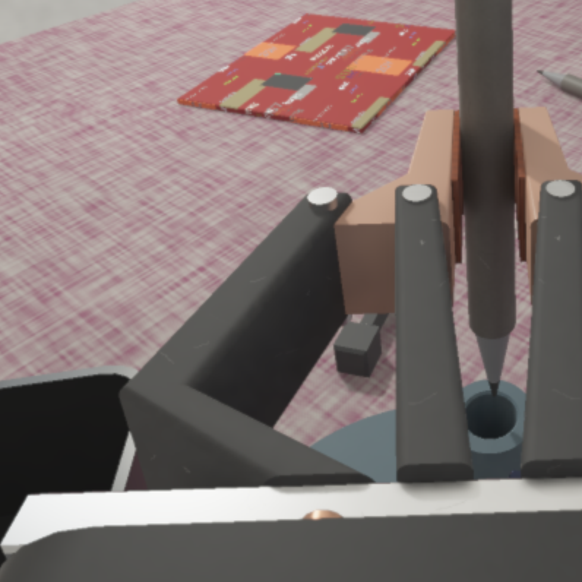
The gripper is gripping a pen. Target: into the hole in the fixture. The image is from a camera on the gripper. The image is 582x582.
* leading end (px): (494, 395)
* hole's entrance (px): (490, 414)
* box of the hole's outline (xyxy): [463, 392, 517, 437]
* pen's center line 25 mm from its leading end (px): (492, 312)
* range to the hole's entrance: 19.9 cm
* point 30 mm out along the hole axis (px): (487, 317)
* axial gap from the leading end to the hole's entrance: 6 mm
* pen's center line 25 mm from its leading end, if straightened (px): (492, 312)
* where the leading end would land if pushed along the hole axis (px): (495, 414)

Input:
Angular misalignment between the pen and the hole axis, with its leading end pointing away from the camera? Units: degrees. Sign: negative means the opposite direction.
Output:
0

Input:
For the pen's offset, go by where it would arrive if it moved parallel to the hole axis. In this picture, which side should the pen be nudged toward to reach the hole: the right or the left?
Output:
It should be nudged toward the left.

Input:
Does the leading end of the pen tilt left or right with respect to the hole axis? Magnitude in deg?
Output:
0°

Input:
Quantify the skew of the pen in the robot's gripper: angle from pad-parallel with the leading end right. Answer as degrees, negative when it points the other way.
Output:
0

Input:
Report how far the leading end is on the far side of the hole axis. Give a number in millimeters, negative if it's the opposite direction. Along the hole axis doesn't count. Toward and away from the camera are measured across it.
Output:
0

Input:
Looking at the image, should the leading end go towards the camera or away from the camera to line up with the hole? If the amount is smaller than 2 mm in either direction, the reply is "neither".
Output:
neither
